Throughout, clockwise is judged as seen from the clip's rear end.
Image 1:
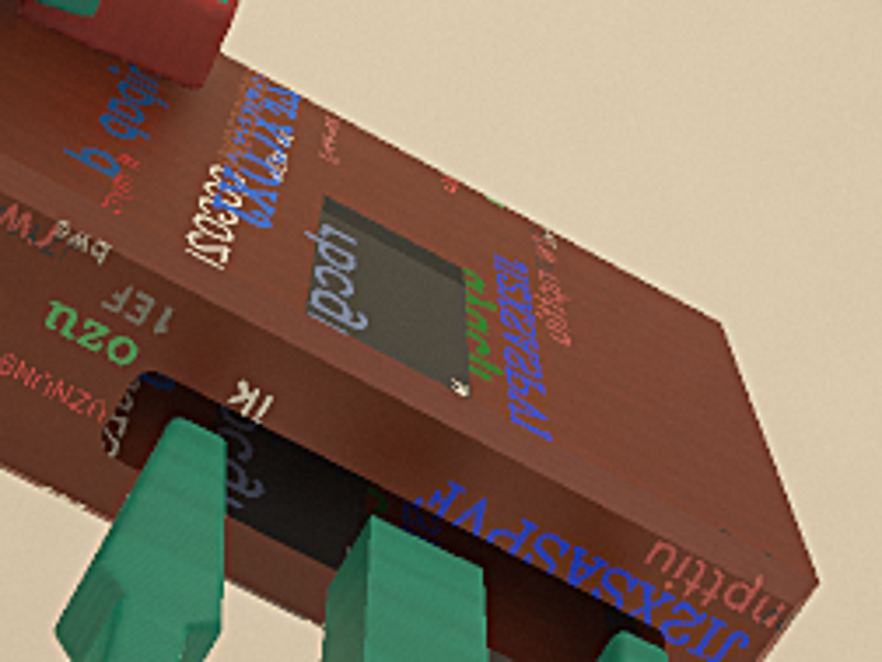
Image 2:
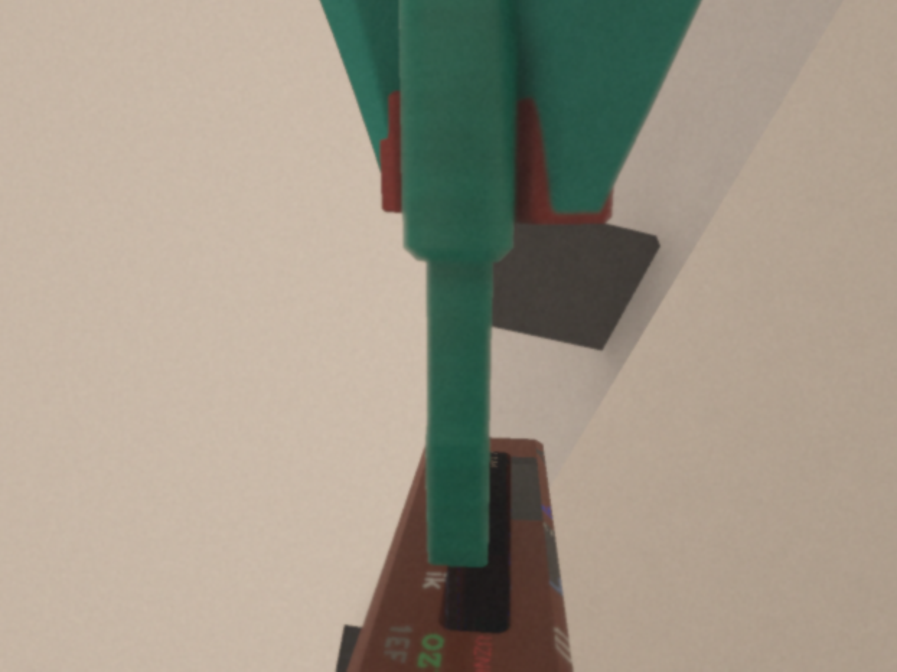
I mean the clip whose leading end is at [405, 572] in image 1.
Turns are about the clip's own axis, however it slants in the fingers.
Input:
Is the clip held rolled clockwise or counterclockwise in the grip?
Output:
clockwise
